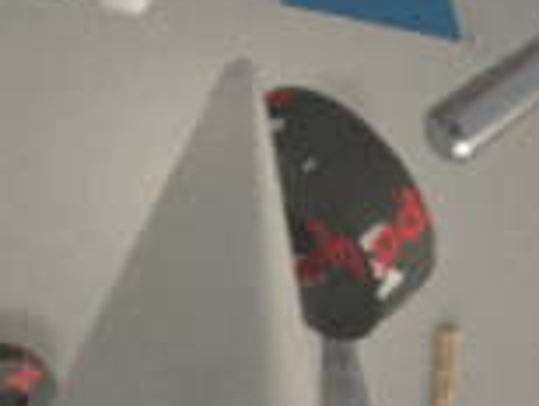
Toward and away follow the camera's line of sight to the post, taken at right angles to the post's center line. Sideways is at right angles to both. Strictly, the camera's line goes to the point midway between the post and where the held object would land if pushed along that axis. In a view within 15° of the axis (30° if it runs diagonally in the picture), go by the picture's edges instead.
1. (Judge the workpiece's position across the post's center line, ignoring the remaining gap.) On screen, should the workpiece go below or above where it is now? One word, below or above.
below

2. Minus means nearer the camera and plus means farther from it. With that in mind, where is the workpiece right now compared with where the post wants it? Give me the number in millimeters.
+2.3 mm

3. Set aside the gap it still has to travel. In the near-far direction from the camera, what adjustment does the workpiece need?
Move it nearer the camera.

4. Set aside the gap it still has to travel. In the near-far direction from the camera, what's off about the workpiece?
It's too far from the camera.

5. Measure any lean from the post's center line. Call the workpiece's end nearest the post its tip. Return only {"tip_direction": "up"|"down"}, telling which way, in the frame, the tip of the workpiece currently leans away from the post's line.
{"tip_direction": "up"}

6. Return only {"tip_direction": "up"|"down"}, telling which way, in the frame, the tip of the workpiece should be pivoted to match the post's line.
{"tip_direction": "down"}

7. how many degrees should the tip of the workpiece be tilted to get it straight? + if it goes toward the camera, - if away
+6°
